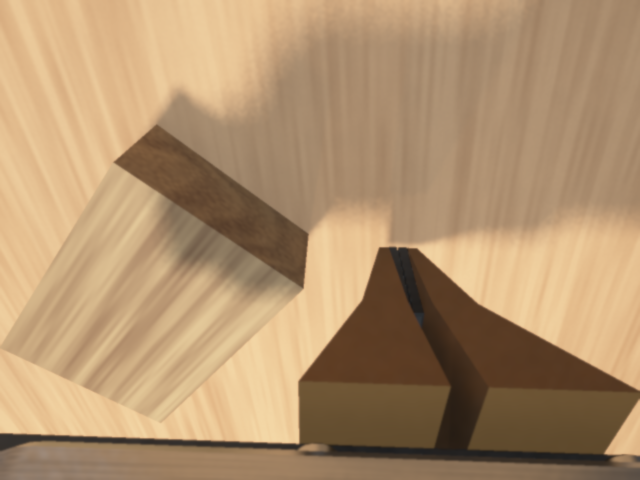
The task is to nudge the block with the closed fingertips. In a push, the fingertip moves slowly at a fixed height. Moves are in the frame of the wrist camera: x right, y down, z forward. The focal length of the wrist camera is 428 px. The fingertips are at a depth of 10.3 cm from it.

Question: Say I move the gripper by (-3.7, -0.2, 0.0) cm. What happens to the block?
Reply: It slides, and turns counterclockwise by about 10° (seen from above).
